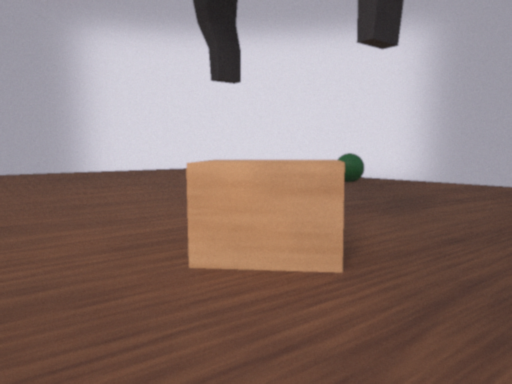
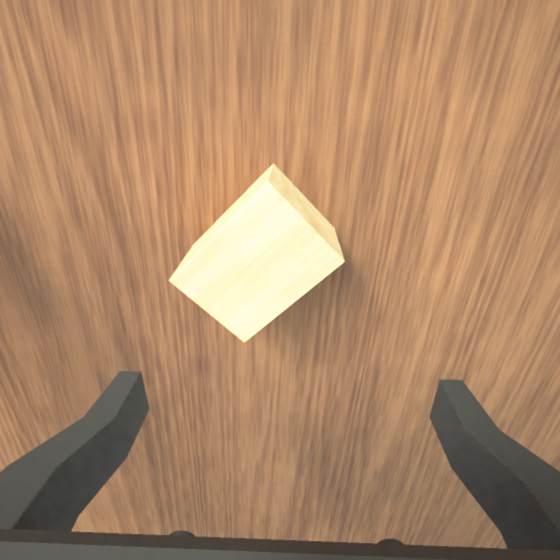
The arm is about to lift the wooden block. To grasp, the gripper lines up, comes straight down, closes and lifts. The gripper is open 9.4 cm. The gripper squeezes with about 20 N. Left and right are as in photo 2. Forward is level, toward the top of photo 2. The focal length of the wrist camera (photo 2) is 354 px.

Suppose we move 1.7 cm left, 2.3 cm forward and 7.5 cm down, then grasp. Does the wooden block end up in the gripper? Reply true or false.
true
